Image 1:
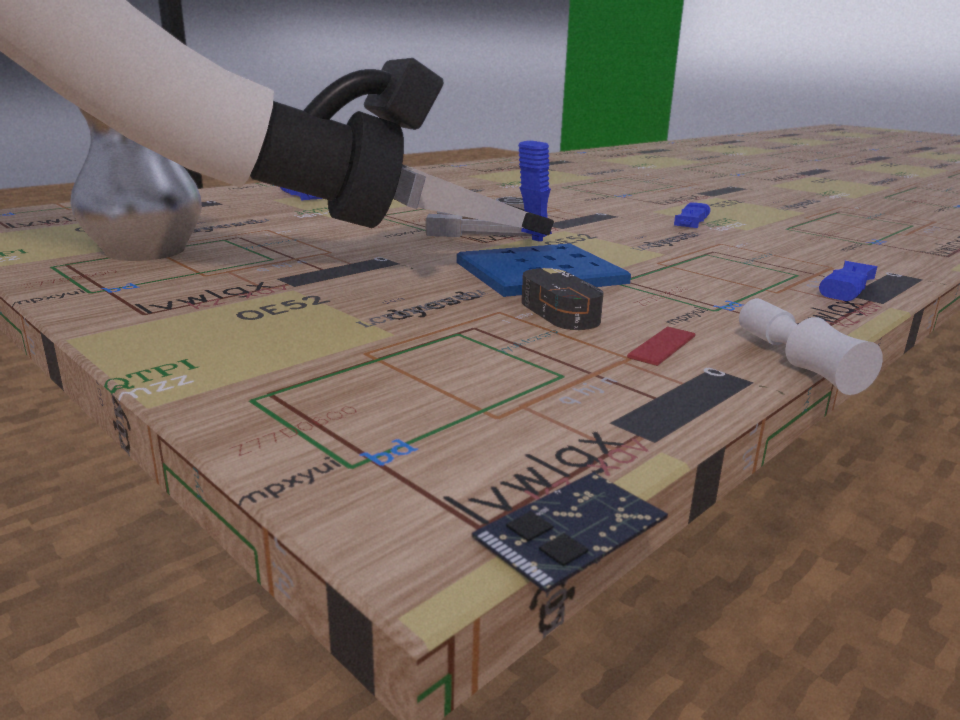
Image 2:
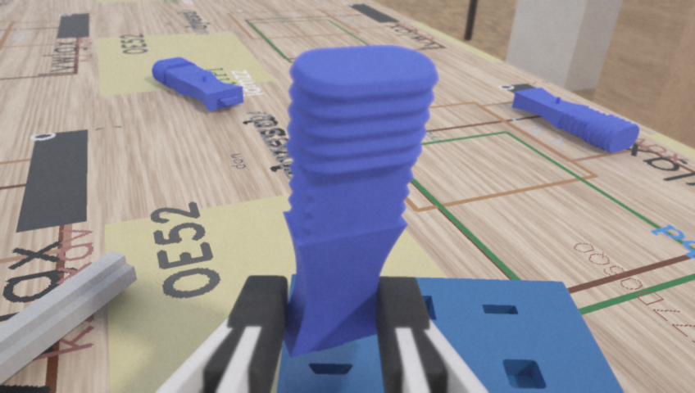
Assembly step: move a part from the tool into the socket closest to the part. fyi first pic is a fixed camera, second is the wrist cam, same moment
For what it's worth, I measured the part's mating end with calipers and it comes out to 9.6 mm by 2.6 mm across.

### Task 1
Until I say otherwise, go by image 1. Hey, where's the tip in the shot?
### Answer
(536, 240)
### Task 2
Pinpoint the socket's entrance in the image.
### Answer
(535, 249)
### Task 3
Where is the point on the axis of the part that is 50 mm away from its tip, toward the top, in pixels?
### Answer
(534, 168)
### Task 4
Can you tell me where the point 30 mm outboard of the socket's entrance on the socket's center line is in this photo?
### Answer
(537, 206)
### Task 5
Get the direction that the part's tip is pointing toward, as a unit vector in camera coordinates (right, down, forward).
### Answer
[0.06, 0.88, 0.48]
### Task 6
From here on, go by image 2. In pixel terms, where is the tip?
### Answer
(327, 344)
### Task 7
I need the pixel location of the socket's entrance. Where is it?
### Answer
(330, 368)
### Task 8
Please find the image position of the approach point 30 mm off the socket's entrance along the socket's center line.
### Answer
(334, 263)
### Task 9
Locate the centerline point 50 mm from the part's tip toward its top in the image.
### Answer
(354, 156)
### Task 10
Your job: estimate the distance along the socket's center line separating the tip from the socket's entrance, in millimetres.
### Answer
6.6 mm
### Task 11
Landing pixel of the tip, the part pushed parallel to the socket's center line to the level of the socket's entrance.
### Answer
(327, 364)
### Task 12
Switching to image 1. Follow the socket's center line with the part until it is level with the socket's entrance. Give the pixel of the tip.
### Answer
(536, 249)
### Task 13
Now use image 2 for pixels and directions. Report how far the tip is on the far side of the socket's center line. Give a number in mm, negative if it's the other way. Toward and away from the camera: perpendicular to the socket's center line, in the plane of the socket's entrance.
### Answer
1.2
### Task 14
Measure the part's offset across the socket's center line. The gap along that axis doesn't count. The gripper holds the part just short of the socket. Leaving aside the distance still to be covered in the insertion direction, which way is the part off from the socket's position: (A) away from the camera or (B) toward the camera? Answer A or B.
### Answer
A
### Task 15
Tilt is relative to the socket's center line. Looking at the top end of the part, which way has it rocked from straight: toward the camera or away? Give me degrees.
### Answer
Toward the camera, 7°
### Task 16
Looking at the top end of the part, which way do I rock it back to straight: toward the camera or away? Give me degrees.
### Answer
Away from the camera, 7°
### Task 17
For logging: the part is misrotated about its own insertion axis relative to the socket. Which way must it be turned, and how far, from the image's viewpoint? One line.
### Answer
clockwise 22 degrees
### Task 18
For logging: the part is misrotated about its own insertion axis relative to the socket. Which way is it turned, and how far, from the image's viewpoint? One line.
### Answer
counterclockwise 22 degrees
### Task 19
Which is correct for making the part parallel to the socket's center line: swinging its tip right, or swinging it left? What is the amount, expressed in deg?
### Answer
right, 4°
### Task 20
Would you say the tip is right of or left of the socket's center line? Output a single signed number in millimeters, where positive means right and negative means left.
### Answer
-0.8
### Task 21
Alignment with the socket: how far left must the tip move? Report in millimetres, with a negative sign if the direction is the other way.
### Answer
-0.8
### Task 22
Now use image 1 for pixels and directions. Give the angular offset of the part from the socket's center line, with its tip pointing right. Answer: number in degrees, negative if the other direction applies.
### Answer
5
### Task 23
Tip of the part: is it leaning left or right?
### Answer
Right.
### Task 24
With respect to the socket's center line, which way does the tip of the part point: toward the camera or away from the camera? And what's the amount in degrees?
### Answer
away, 7°
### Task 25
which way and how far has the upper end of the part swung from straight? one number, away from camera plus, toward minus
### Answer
-7°
